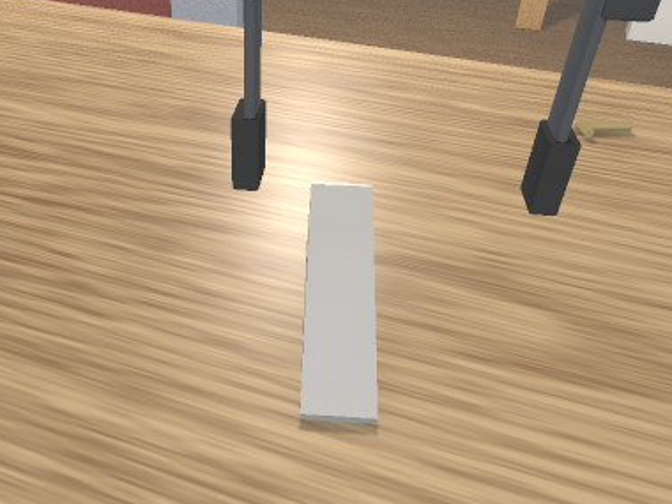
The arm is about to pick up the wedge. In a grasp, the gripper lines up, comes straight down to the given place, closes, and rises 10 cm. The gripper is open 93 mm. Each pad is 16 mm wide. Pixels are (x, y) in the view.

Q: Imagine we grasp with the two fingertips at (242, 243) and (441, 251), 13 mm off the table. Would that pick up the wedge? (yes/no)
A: yes
